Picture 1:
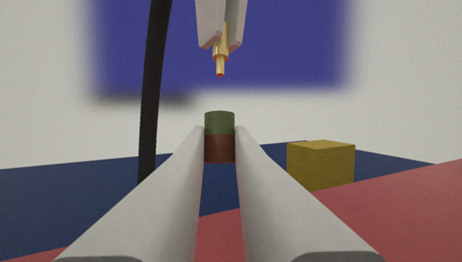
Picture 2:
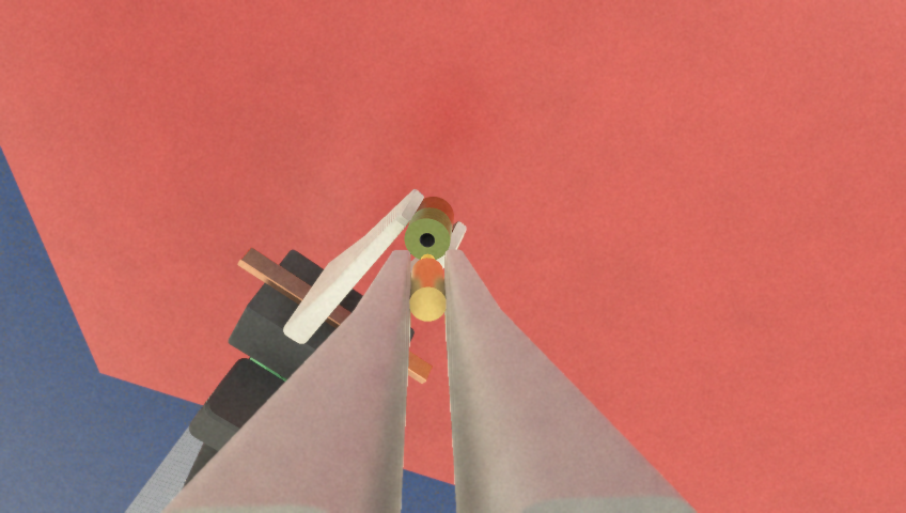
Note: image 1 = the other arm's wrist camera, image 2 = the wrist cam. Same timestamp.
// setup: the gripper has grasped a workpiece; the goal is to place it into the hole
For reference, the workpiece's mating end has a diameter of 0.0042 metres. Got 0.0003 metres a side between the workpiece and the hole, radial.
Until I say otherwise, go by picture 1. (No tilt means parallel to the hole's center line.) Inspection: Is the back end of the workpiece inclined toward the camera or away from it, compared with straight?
The back end is inclined 8° away from the camera.
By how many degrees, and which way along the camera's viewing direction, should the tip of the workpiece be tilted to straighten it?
8° away from the camera
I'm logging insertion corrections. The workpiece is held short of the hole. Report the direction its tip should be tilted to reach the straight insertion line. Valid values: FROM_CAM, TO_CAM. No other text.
FROM_CAM
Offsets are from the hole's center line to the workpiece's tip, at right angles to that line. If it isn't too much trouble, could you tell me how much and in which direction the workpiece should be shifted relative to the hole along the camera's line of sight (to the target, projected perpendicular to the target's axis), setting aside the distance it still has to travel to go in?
3.6 mm toward the camera
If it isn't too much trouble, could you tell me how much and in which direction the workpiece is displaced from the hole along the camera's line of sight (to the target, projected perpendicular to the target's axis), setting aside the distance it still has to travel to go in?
3.6 mm away from the camera
